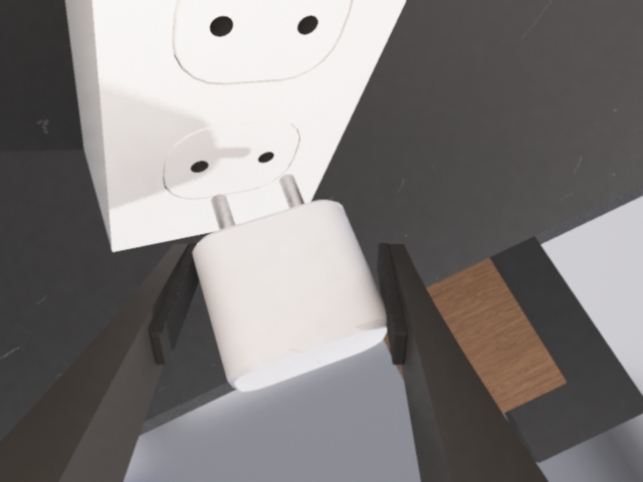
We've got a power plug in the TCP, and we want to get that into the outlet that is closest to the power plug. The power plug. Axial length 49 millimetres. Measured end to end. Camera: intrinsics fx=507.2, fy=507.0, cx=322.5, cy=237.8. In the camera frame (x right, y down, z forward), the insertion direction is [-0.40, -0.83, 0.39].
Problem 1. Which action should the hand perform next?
Swing the power plug's tail end 3° to the right, pivoting on its tip. Roll it 17° clockwise, as seen from its tail end. Shift the power plug 2 mm to the left and 2 mm toward the viewer. Then slide it straight in.

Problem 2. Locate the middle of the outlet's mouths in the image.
[233, 162]

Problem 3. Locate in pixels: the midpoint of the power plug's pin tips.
[252, 187]

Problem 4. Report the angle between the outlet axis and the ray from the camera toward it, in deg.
55

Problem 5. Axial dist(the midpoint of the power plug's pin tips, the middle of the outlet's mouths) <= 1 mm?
No

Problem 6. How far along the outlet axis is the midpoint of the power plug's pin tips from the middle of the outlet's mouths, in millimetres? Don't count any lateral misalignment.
8 mm

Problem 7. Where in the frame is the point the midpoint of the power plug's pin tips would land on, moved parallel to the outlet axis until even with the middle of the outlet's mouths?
[242, 163]
